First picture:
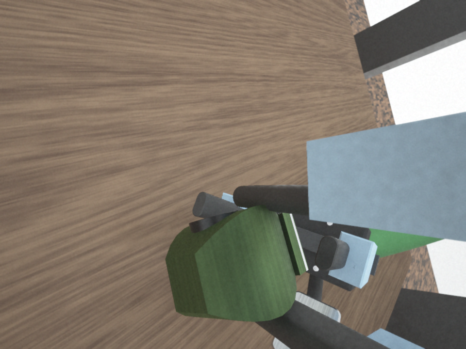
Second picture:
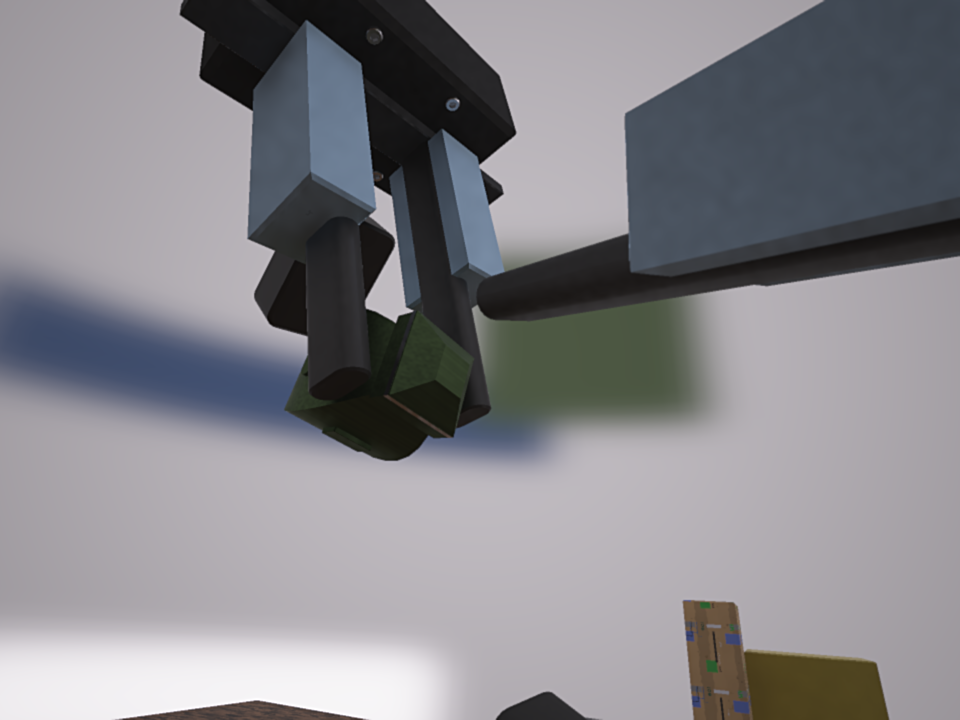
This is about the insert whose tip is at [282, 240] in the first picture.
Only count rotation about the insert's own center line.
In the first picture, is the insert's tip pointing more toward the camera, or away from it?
Away

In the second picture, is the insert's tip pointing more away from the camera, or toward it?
Toward

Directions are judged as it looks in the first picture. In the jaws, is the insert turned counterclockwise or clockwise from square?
Counterclockwise

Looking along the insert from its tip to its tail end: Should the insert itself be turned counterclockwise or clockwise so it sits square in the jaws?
Counterclockwise

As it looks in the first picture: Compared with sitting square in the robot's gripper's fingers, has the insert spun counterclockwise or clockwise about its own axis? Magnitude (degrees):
Counterclockwise, 15°

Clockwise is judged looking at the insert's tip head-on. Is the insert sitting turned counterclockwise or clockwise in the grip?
Clockwise
